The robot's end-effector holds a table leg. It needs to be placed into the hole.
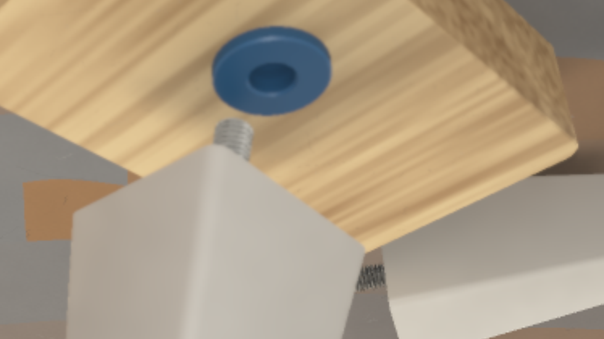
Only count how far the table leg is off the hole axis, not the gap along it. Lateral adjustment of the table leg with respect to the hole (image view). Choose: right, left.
Right

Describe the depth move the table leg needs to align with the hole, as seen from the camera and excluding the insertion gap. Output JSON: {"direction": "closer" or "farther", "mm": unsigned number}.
{"direction": "closer", "mm": 6.9}

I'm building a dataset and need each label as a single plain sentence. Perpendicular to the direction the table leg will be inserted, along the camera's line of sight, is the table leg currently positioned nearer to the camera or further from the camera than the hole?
It is positioned further from the camera.

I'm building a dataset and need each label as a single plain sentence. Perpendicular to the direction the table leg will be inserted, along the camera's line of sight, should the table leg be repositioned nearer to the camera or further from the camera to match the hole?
It should be repositioned nearer to the camera.

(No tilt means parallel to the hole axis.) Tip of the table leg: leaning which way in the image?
Right

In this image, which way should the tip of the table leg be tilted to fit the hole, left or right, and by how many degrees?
Left, 10.0 degrees

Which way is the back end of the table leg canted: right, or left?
It's canted left.
